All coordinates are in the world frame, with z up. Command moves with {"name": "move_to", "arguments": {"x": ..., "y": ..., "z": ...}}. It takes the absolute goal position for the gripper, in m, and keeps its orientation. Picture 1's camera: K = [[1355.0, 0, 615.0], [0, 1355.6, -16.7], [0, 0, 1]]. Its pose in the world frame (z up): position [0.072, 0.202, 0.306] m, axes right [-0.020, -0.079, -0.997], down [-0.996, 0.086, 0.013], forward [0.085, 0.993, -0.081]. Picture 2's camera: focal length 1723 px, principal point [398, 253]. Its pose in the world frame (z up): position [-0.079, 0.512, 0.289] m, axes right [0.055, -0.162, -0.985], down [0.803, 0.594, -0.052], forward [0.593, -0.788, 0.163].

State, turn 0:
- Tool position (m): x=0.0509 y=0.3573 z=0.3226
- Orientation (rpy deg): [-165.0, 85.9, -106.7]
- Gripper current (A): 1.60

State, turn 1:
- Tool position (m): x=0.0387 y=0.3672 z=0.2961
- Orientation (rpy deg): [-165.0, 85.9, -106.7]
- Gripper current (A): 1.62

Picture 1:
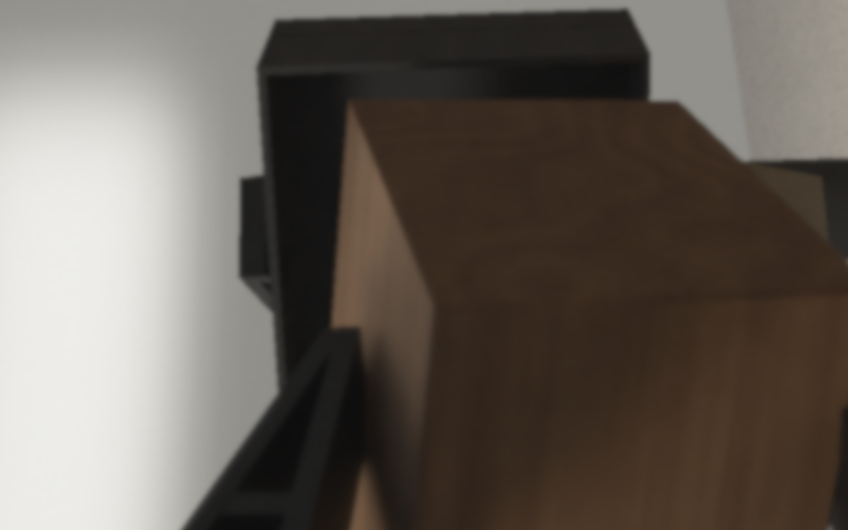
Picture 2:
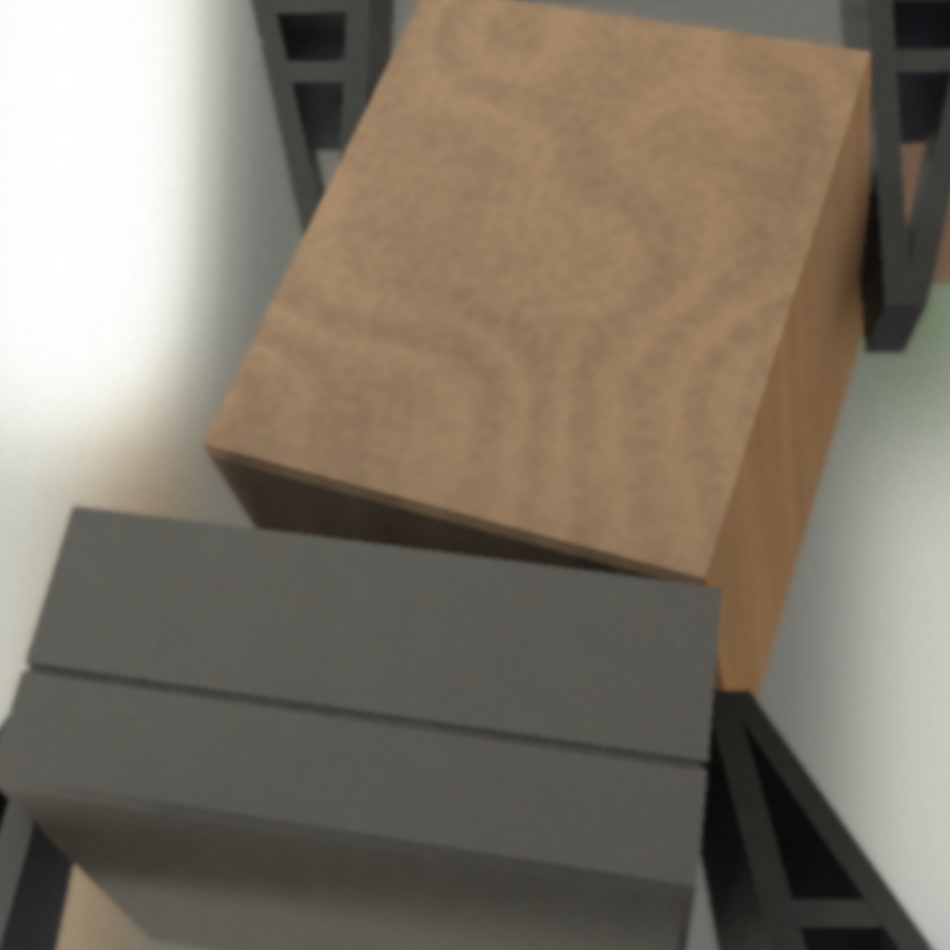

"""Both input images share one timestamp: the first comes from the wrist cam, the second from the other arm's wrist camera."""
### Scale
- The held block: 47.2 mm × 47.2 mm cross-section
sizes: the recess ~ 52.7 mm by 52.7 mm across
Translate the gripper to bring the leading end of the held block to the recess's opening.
{"name": "move_to", "arguments": {"x": 0.0405, "y": 0.3715, "z": 0.3020}}
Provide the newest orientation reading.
[-165.0, 85.9, -106.7]
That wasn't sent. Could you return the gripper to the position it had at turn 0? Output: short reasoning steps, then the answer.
Now at x=0.0387 y=0.3672 z=0.2961
Move by x=0.0122 y=-0.0099 z=0.0265
x: 0.0387 + 0.0122 = 0.0509
y: 0.3672 - 0.0099 = 0.3573
z: 0.2961 + 0.0265 = 0.3226
Answer: {"name": "move_to", "arguments": {"x": 0.0509, "y": 0.3573, "z": 0.3226}}
